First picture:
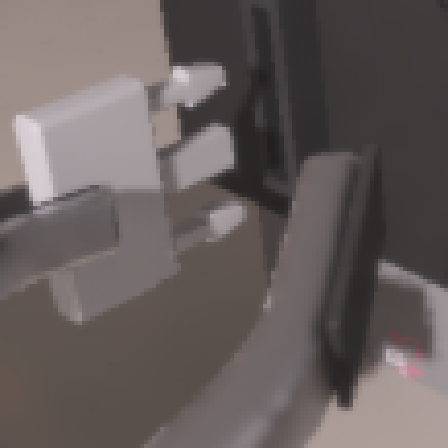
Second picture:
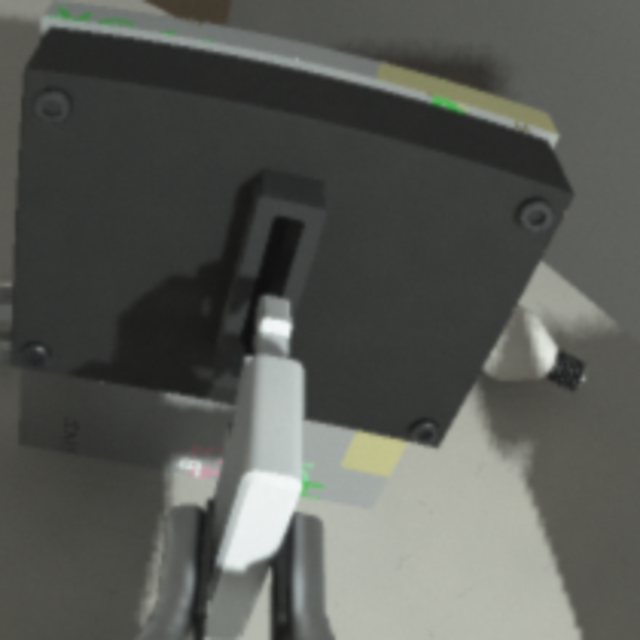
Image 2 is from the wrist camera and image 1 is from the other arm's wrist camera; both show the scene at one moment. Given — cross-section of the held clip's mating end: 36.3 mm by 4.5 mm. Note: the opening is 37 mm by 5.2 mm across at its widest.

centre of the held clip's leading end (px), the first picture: (227, 143)
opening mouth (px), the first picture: (269, 96)
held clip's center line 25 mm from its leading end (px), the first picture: (121, 191)
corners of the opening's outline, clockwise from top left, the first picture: (250, 4), (268, 10), (288, 184), (271, 177)
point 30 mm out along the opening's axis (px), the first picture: (146, 150)
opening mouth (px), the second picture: (264, 304)
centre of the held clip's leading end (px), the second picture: (255, 372)
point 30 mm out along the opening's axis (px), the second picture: (258, 426)
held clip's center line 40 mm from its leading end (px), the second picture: (242, 565)
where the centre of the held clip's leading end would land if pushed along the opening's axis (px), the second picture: (257, 328)
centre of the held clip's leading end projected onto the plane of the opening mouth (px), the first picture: (272, 123)

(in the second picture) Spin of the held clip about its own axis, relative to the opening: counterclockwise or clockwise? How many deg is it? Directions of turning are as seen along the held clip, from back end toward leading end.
counterclockwise, 1 degree

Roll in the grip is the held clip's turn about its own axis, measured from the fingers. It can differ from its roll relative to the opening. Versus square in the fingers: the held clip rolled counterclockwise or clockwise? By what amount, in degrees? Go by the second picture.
clockwise, 7 degrees

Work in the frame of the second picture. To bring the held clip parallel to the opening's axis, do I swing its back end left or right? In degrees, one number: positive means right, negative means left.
0

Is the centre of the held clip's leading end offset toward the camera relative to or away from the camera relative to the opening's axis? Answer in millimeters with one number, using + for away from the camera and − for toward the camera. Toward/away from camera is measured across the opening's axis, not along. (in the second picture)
5.6
